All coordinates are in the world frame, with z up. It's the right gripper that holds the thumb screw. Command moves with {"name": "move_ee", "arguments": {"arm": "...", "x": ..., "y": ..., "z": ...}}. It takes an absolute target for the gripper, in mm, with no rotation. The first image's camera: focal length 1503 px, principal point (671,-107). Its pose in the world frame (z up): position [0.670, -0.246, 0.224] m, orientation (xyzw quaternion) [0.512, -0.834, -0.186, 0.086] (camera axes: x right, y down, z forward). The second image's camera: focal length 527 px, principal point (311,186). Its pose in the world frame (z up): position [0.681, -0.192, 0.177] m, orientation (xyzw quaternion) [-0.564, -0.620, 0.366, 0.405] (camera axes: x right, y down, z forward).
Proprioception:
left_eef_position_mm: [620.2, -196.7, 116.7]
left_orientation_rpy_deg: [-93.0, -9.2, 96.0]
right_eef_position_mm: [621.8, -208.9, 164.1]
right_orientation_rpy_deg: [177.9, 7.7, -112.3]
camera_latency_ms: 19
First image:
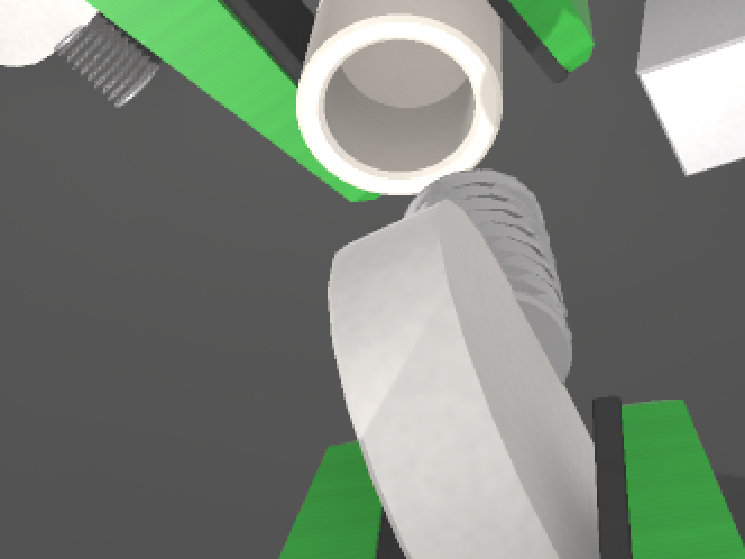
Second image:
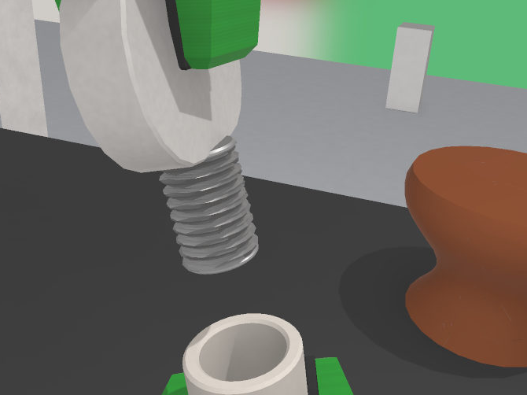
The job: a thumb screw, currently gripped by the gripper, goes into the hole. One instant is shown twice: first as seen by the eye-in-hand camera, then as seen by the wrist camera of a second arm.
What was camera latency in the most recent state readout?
19 ms
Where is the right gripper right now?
[621.8, -208.9, 164.1]
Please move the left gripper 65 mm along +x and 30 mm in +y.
{"name": "move_ee", "arguments": {"arm": "left", "x": 685.2, "y": -166.7, "z": 116.7}}
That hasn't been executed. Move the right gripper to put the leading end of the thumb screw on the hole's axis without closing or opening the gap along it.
{"name": "move_ee", "arguments": {"arm": "right", "x": 628.0, "y": -206.5, "z": 164.7}}
